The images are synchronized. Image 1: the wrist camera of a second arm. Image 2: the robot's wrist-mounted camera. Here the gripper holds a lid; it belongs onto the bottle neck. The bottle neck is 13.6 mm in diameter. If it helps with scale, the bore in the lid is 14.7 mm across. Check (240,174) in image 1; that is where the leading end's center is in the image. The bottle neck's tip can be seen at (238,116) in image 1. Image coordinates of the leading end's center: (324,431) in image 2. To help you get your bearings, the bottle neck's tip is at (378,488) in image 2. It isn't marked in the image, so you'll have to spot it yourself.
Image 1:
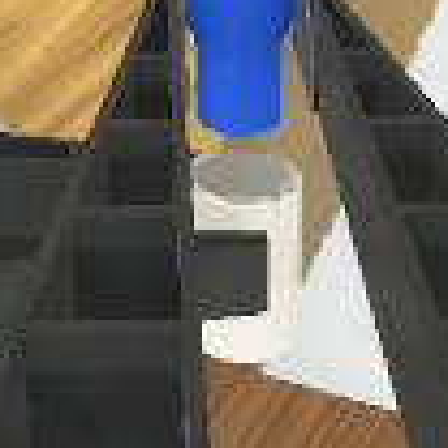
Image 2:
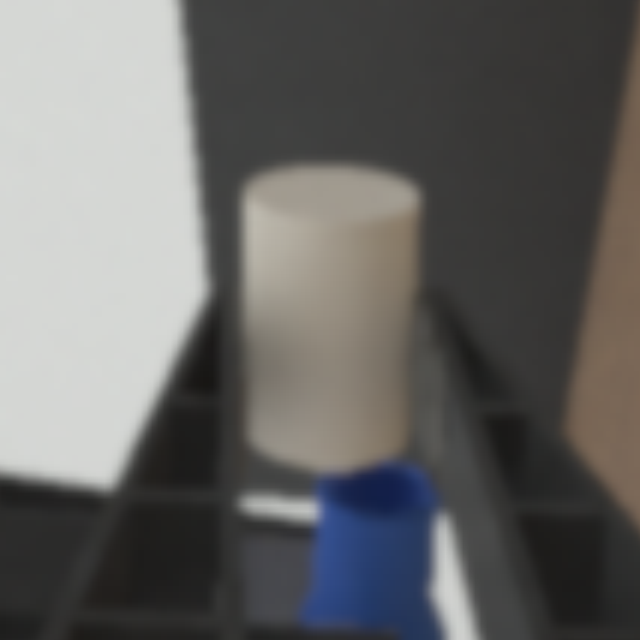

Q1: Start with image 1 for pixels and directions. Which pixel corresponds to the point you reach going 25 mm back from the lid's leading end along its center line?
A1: (241,309)

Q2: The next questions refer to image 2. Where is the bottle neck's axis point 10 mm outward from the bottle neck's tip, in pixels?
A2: (381,407)

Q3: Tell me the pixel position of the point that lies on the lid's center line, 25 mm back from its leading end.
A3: (330,220)

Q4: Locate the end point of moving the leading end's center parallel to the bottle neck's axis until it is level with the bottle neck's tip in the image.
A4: (323,487)

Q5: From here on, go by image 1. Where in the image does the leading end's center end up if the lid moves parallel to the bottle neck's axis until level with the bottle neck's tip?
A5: (240,135)

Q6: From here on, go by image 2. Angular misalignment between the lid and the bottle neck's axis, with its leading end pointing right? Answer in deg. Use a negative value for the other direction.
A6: 0

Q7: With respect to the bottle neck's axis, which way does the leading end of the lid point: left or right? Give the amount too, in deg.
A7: 0°
